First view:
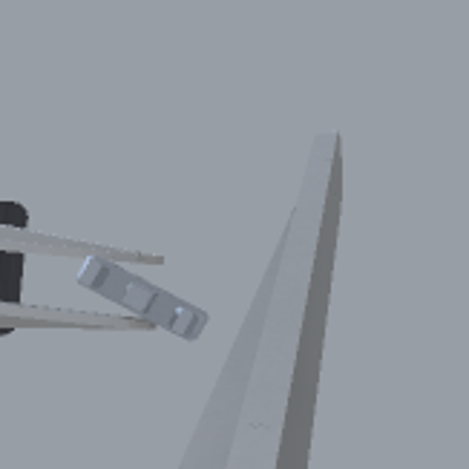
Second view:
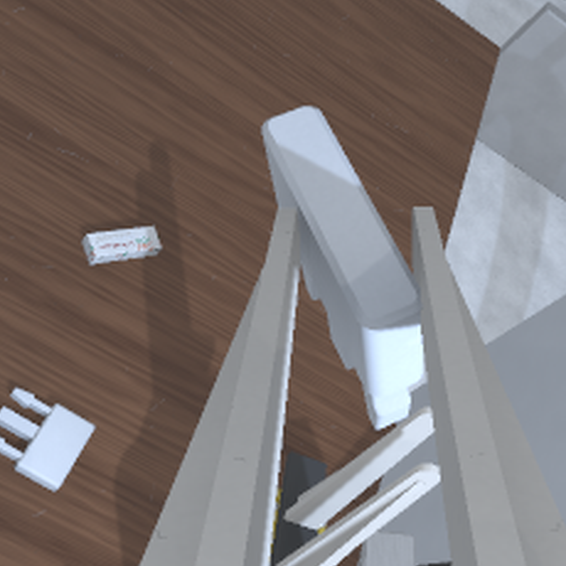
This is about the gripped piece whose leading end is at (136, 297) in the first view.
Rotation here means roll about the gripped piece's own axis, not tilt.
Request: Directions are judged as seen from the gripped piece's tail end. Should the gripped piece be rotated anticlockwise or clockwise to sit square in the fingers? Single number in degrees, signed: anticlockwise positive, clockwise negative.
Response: -23

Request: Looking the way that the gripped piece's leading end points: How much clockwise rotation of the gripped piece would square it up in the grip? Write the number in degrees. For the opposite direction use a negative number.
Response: 23

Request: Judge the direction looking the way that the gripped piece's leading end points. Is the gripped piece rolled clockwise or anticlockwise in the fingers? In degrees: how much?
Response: 23° anticlockwise

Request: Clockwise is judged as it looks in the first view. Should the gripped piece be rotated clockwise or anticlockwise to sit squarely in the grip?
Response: Anticlockwise

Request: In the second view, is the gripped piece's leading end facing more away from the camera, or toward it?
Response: Away
